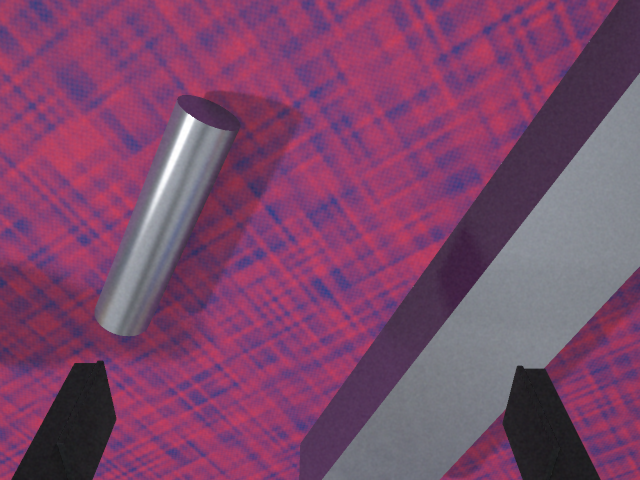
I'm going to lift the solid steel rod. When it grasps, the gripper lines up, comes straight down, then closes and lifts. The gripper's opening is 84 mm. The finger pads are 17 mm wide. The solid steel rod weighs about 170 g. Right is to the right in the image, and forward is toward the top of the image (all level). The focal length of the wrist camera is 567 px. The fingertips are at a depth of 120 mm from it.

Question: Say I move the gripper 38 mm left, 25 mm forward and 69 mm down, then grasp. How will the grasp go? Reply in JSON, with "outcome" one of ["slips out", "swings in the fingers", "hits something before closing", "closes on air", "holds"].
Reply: {"outcome": "holds"}

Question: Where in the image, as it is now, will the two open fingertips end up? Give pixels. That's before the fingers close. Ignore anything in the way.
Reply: [39, 156] and [324, 161]

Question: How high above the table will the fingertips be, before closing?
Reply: 8 mm
